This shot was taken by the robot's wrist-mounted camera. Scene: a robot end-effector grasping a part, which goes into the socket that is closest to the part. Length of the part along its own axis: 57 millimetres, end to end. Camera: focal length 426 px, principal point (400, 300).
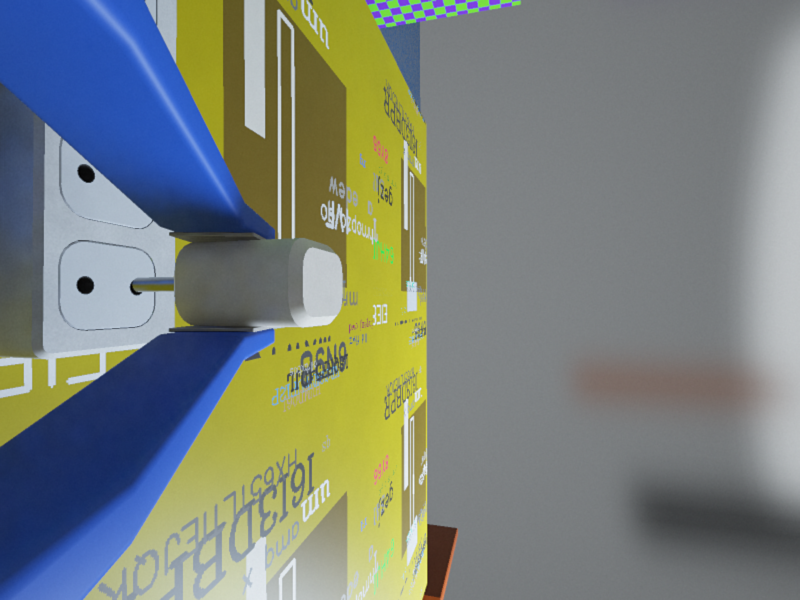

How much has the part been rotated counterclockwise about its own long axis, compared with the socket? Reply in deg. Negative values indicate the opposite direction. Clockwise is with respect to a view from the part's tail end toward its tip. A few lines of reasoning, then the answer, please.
Across its tip, its midline runs from (162, 292) to (162, 279)
Matched to the socket, that would run from (162, 292) to (162, 279)
So it's rolled about 0°
Final answer: 0
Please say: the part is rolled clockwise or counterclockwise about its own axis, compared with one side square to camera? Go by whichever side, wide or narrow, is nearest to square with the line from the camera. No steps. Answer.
Clockwise
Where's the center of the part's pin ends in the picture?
(162, 285)
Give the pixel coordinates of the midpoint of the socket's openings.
(112, 286)
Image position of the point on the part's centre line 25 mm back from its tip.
(228, 285)
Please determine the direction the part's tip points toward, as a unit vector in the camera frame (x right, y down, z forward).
[-0.97, 0.00, 0.26]
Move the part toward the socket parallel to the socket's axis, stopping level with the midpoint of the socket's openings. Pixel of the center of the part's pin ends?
(112, 286)
